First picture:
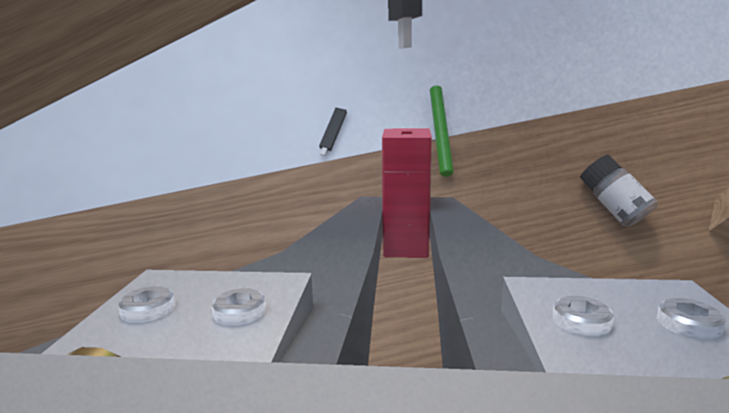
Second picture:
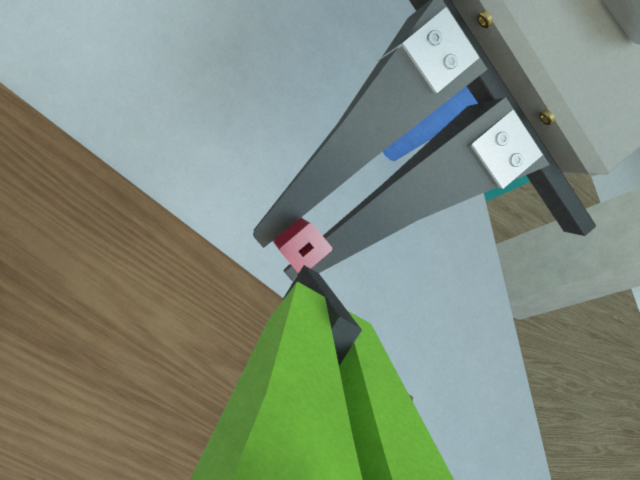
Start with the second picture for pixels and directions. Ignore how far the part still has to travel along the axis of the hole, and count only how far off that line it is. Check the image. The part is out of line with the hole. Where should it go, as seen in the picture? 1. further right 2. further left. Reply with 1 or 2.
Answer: 1
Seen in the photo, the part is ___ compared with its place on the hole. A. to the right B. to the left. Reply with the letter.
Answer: B
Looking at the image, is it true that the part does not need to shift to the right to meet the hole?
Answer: No
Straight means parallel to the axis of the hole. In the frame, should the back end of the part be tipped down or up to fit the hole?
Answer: up
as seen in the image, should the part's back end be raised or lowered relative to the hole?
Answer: it should be raised.
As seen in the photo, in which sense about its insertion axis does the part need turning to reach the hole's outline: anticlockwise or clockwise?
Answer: clockwise
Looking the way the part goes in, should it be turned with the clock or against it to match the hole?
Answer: With it
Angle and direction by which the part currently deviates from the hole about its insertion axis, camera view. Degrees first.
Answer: 18.8° counterclockwise
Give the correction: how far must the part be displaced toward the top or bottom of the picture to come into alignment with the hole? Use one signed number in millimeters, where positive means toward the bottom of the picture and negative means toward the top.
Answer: -4.7 mm
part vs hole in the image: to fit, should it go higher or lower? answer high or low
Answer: high
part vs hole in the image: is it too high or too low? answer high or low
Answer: low
